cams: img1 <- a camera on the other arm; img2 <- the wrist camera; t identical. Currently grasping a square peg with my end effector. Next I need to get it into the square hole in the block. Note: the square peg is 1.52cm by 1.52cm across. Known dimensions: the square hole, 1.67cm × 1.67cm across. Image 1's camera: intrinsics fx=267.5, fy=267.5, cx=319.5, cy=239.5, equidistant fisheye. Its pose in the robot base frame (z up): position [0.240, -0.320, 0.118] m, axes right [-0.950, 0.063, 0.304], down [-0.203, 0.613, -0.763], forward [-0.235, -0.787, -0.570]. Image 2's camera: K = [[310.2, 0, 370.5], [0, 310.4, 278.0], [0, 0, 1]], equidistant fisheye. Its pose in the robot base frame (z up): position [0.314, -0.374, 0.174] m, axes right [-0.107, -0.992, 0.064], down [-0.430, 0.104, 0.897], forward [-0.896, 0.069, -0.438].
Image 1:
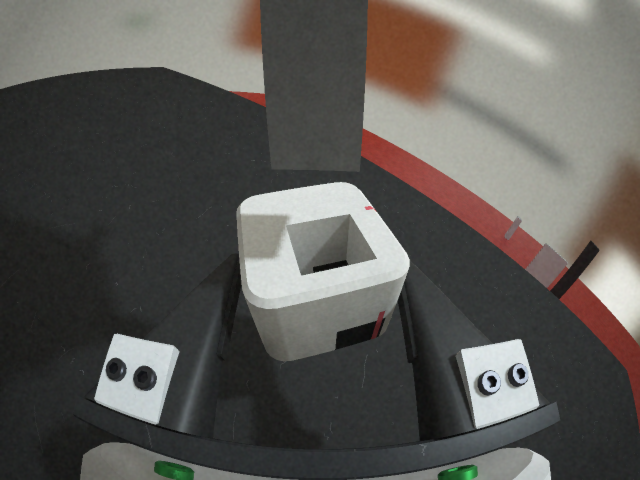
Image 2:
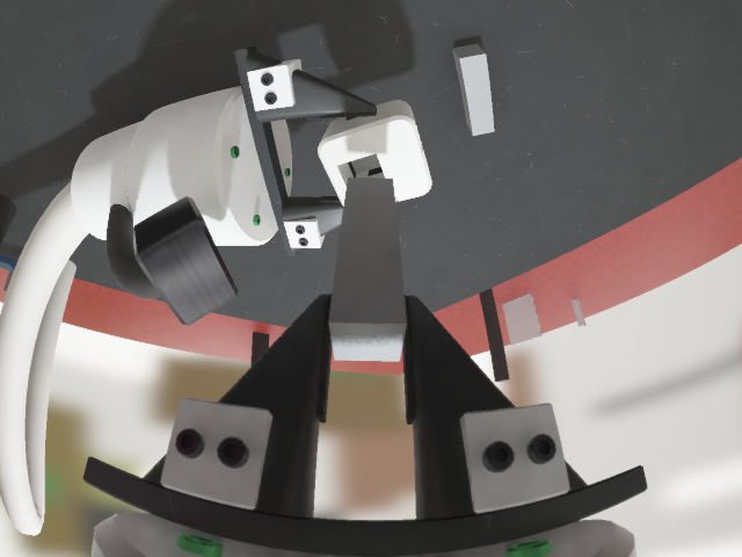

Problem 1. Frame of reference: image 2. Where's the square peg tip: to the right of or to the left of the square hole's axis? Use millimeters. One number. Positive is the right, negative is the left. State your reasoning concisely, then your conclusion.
Tip at (370, 196), square hole at (363, 177)
Gap along the axis ≈ 19.5 mm
Pushed straight in, it lands at (372, 172)
Its miss has a component of 8.3 px to the right
Scale that way ≈ 2.48 px/mm
Offset = 8.3 / 2.48 = 3.3 mm
=> 3.3
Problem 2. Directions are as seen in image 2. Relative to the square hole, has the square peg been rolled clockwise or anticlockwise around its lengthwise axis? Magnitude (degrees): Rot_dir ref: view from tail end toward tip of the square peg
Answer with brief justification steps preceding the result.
Across its tip, its midline runs from (348, 196) to (391, 197)
Matched to the square hole, that would run from (349, 202) to (390, 190)
So it's rolled about 20° clockwise
=> Clockwise, 20°
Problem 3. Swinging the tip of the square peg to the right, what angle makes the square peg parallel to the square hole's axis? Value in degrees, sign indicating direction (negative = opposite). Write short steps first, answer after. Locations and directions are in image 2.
Tip at (370, 196)
50 mm back along its center line: (367, 311)
If it were straight, that would be at (360, 311)
The difference has a component of 7.7 px to the right
At about 4.34 px/mm, that's 7.7 / 4.34 = 1.8 mm
Its tail end leans asin(1.8 / 50) = 2° that way, so its tip points to the left
=> 2
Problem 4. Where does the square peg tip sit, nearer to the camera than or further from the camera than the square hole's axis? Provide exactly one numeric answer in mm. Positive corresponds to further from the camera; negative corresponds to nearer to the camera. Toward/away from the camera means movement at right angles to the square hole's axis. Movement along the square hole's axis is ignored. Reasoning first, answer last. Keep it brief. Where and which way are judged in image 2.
Image 2: tip at (370, 196), square hole at (363, 177)
Image 1: tip at (318, 153), square hole at (328, 240)
Let g be the gap along the axis, d the offset away from image 2's camera, and s the offset to the right in image 2
s ≈ 3.3 mm
In image 2 it looks 6.6 mm out along the axis: 0.46 g + 0.89 d - 0.02 s = 6.6
In image 1 it looks 16.9 mm out along the axis: 0.74 g - 0.09 d + 0.67 s = 16.9
Solving: g = 19.5 mm, d = -2.6 mm
=> -2.6
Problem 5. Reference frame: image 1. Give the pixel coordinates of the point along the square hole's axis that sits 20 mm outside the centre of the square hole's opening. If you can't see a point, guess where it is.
(329, 159)
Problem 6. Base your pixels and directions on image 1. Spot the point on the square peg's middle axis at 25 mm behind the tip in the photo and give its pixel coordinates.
(317, 23)
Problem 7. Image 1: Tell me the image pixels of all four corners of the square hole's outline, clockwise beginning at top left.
(285, 225), (349, 213), (377, 258), (301, 275)
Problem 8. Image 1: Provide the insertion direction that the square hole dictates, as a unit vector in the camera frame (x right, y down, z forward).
[0.01, 0.74, 0.67]
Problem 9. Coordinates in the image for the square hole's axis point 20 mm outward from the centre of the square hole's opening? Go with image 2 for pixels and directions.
(359, 202)
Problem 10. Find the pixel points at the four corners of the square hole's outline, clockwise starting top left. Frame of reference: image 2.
(336, 165), (376, 153), (389, 188), (351, 198)
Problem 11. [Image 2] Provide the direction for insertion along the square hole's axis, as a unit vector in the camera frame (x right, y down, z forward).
[0.04, -0.72, 0.69]
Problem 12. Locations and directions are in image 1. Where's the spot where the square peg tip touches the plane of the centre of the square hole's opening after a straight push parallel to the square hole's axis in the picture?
(319, 230)
